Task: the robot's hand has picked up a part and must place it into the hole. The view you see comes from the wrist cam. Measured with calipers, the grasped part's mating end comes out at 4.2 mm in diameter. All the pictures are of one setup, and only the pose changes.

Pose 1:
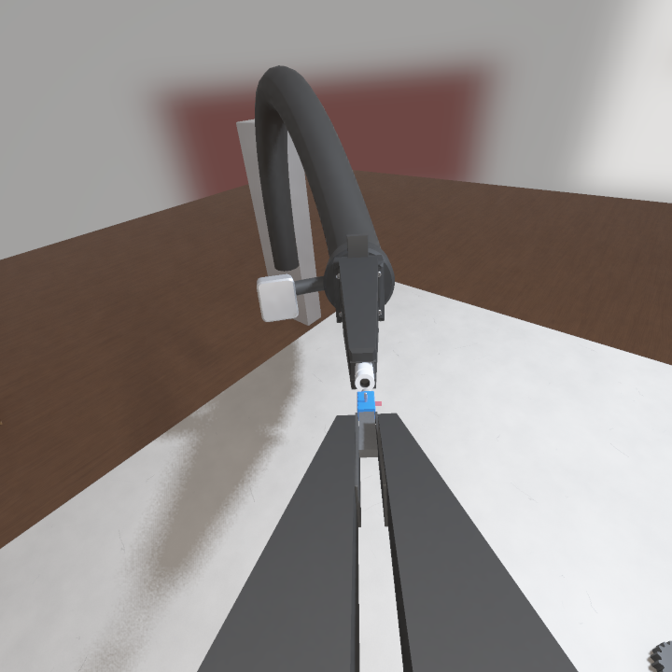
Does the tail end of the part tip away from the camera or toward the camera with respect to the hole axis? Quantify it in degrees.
away, 1°
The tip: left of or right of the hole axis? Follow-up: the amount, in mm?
right, 0.1 mm
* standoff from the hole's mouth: 7.8 mm

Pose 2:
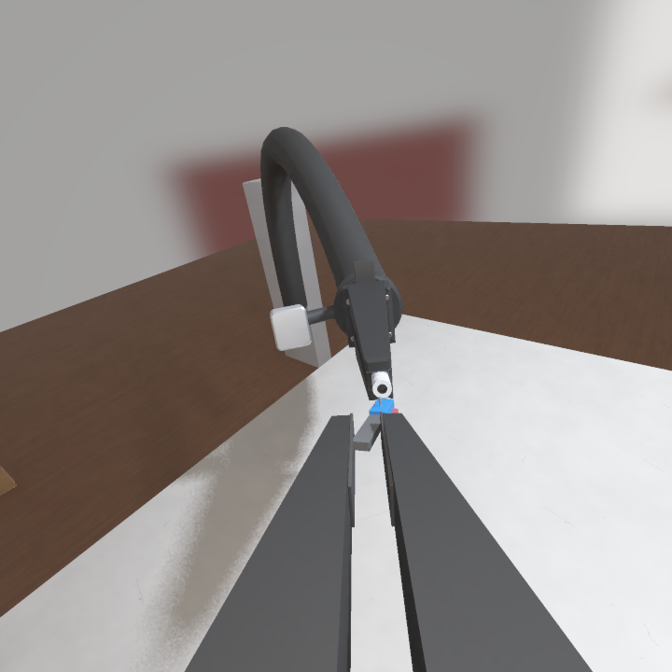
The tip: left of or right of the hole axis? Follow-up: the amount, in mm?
right, 1.4 mm
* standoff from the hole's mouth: 12.3 mm

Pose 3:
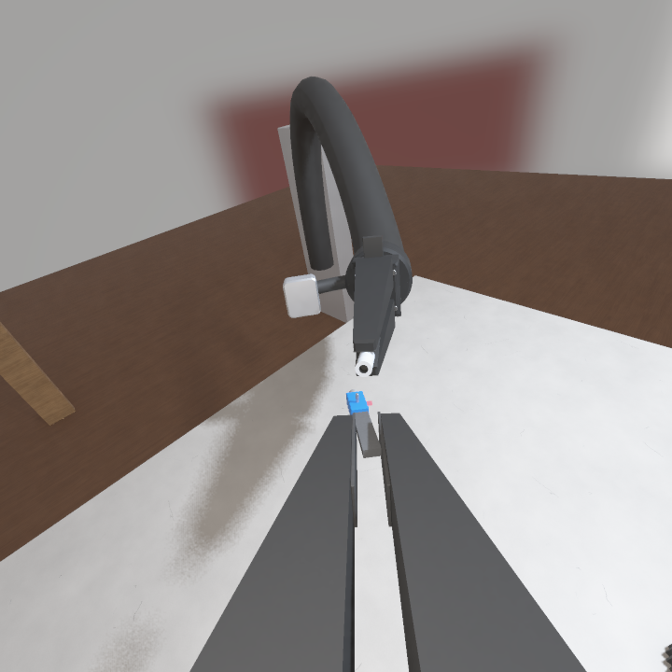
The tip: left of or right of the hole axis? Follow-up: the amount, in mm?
left, 1.7 mm
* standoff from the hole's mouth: 32.9 mm

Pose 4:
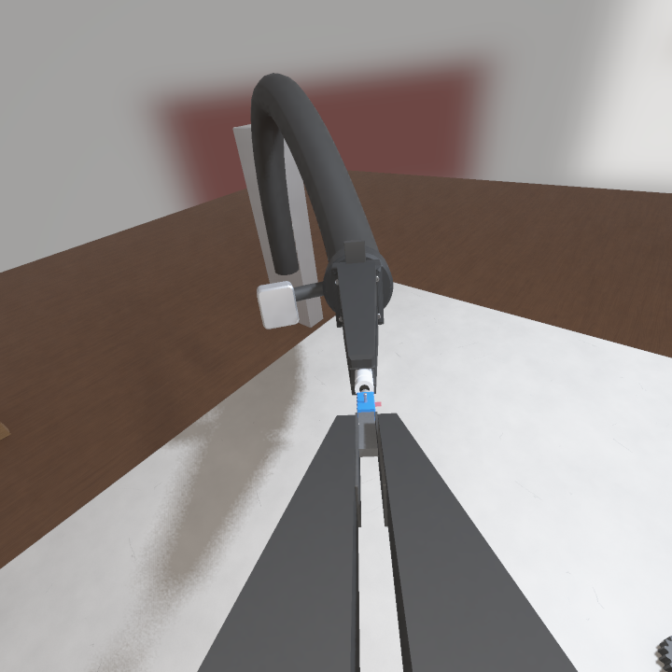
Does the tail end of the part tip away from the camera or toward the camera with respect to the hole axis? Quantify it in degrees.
0°
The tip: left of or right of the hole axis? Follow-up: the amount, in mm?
right, 0.3 mm
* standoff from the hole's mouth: 10.5 mm

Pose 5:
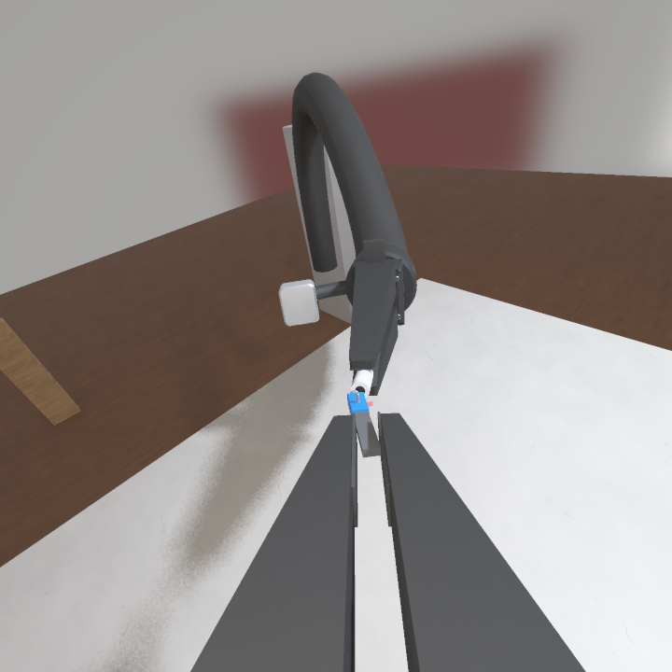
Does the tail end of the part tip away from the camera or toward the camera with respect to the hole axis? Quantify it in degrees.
toward, 5°
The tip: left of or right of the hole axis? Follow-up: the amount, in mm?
left, 2.2 mm
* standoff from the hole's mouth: 11.1 mm

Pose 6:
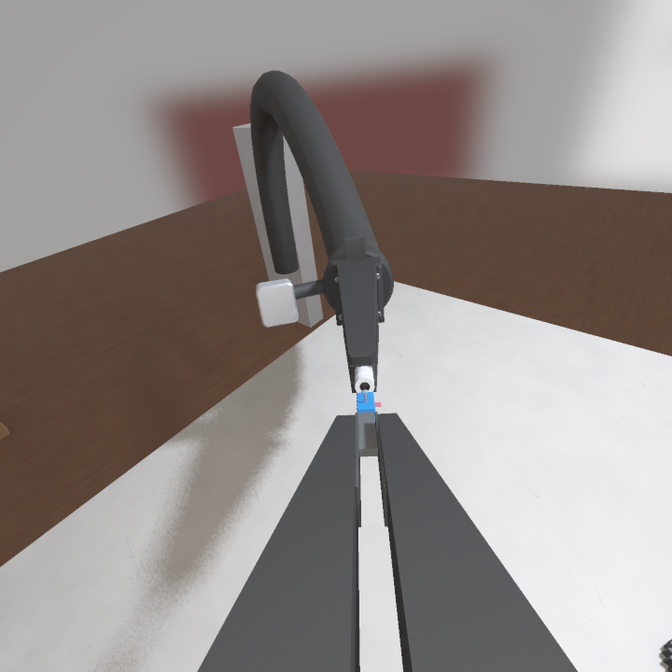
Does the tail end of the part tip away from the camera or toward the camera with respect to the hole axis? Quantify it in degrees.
0°
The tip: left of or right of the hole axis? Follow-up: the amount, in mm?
0.0 mm
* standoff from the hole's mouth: 7.9 mm
